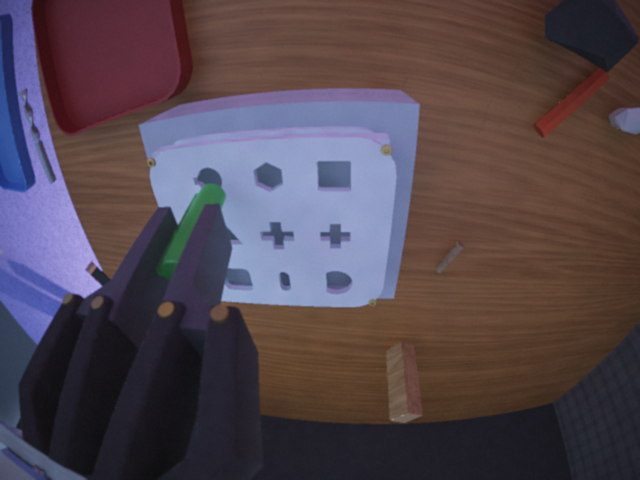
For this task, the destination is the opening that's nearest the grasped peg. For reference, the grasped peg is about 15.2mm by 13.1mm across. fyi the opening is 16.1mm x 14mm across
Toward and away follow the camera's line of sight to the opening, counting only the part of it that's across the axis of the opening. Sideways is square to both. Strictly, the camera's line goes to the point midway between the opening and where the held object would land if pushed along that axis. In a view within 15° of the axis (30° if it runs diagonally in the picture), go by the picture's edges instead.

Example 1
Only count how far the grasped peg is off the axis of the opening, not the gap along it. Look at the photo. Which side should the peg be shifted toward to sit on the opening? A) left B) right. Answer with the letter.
A
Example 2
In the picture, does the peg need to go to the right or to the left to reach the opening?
It needs to go to the left.
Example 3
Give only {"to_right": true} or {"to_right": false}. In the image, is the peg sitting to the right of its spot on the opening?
{"to_right": true}
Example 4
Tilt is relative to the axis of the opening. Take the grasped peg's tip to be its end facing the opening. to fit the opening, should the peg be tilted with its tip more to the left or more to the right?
right
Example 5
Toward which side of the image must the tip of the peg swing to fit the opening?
Right
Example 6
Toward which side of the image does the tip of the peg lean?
Left
